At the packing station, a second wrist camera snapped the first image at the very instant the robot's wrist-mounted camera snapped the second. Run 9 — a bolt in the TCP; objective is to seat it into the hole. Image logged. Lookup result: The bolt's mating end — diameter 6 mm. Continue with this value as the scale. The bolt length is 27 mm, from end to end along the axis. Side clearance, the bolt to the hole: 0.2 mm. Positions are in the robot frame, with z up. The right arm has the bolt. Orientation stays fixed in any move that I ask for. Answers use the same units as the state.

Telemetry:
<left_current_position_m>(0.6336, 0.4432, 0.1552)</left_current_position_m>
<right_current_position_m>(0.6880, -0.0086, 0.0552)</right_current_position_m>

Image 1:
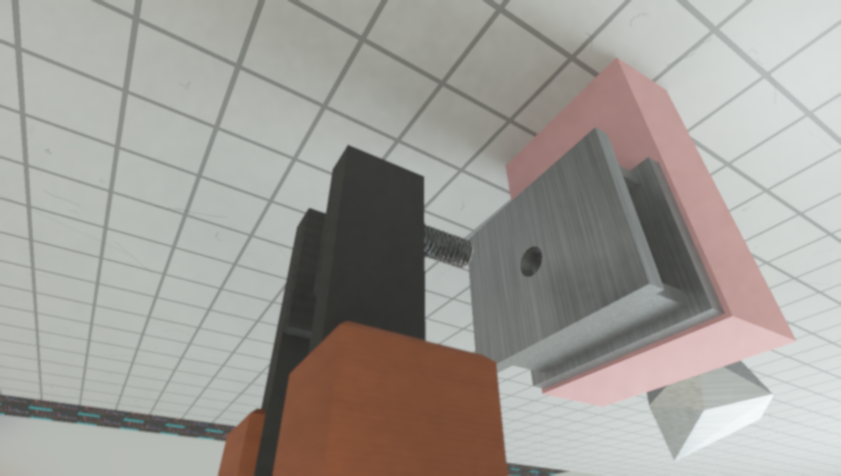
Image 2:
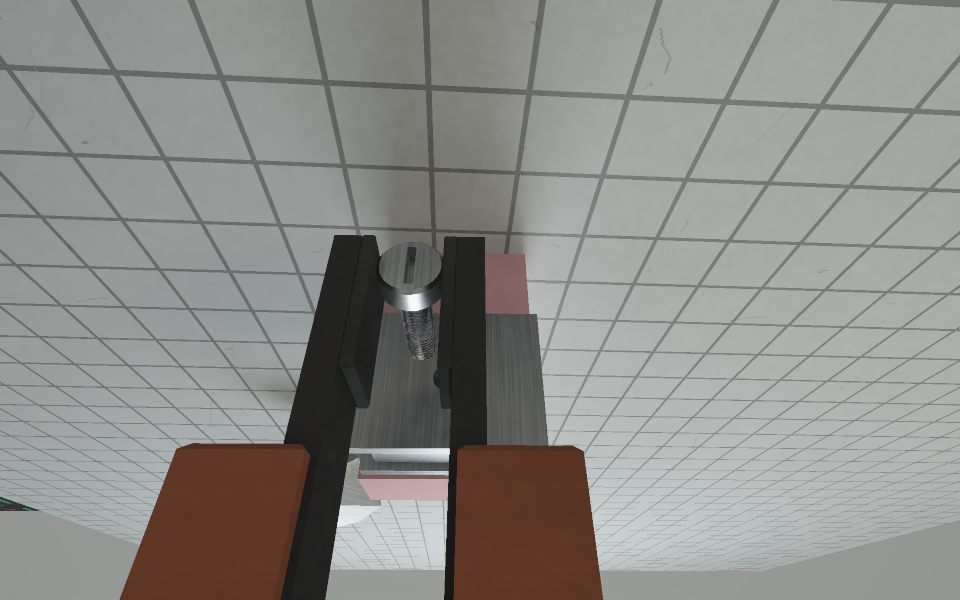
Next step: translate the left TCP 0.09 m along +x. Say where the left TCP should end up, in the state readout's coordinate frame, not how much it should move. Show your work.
Now at (0.6336, 0.4432, 0.1552)
Move by (0.0900, 0.0000, 0.0000)
x: 0.6336 + 0.0900 = 0.7236
y: 0.4432 + 0.0000 = 0.4432
z: 0.1552 + 0.0000 = 0.1552
Answer: (0.7236, 0.4432, 0.1552)
